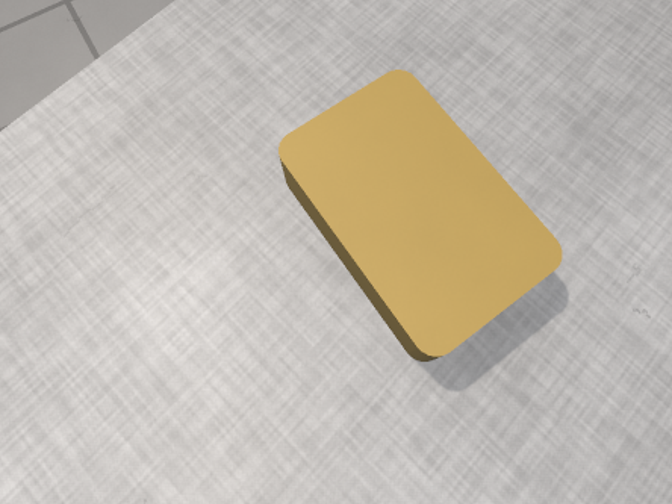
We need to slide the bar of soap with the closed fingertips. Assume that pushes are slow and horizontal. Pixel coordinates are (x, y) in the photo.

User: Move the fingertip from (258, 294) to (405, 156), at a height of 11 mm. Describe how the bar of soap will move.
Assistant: It slides, and turns clockwise by about 40° (seen from above).
